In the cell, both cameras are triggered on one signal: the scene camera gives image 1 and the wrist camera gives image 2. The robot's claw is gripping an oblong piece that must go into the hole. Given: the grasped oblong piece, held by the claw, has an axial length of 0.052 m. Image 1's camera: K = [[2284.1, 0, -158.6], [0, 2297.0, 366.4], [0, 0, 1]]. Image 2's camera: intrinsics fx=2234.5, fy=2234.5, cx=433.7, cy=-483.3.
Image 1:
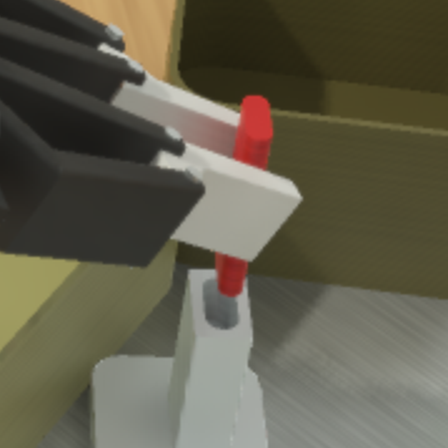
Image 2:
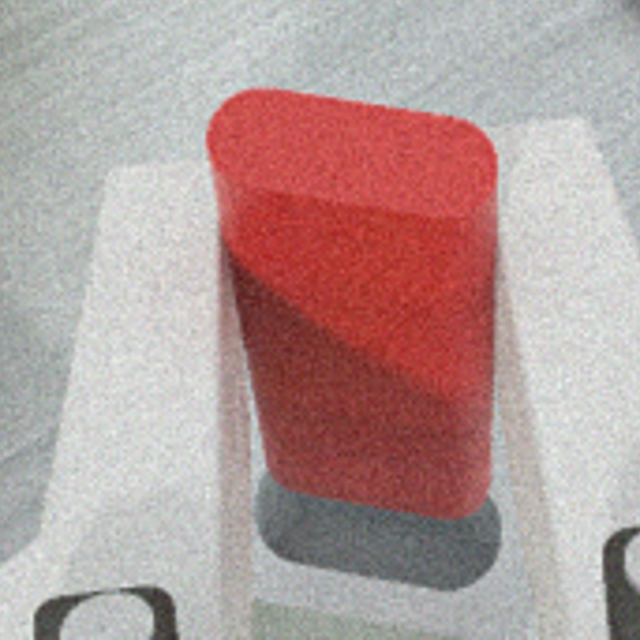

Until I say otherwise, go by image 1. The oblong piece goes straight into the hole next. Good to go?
Yes. It's lined up and straight, so guide it straight in.
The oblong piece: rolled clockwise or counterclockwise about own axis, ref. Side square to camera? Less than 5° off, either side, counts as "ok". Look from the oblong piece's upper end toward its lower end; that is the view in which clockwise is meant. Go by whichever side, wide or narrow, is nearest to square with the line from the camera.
counterclockwise
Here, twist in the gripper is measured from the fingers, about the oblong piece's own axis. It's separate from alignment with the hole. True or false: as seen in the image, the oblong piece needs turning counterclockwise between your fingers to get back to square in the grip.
True
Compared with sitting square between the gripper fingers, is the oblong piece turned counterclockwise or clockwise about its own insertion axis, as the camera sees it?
Clockwise
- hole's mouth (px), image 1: (220, 303)
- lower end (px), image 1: (228, 273)
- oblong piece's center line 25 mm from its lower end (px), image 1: (242, 201)
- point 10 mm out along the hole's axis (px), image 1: (225, 275)
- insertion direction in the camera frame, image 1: [-0.02, 0.72, 0.70]
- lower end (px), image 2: (377, 462)
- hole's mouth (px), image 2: (377, 518)
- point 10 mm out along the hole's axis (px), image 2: (372, 474)
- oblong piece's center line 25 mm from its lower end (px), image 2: (366, 332)
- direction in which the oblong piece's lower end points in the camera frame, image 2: [0.01, 0.67, 0.74]
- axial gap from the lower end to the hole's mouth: 0.0109 m
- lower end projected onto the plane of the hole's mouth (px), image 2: (382, 511)
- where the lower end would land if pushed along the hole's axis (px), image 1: (222, 304)
